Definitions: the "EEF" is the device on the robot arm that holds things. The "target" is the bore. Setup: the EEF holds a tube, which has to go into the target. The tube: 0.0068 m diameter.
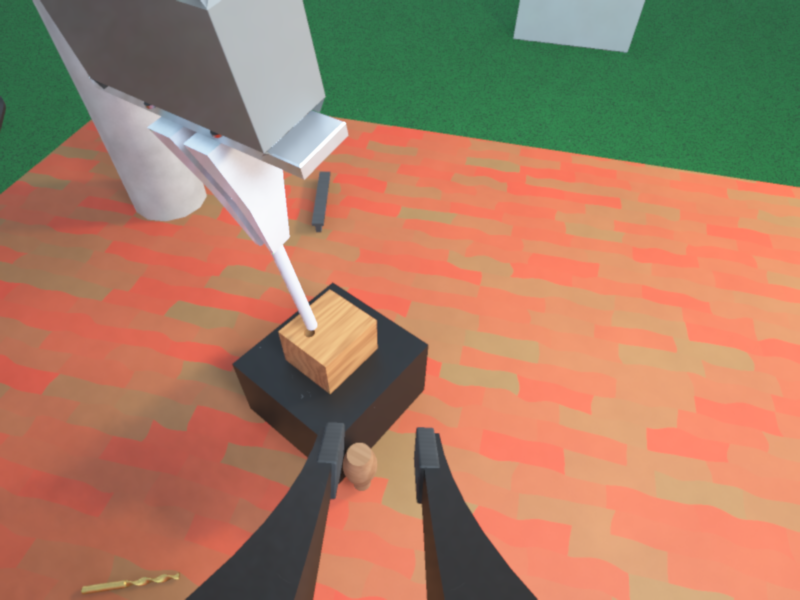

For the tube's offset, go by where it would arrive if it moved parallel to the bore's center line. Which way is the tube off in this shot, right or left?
It's off to the right.
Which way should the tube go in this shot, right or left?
It should go left.
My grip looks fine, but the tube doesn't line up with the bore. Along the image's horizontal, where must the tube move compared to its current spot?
To the left of it.
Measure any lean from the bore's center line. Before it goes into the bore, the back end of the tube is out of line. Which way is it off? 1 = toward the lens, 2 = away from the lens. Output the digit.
1
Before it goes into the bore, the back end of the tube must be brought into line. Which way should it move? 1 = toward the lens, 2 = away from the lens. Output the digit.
2
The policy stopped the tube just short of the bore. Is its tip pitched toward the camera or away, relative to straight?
Its tip is pitched away from the camera.
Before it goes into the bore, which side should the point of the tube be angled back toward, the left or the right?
It should be angled back toward the left.
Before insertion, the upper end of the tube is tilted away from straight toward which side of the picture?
Left
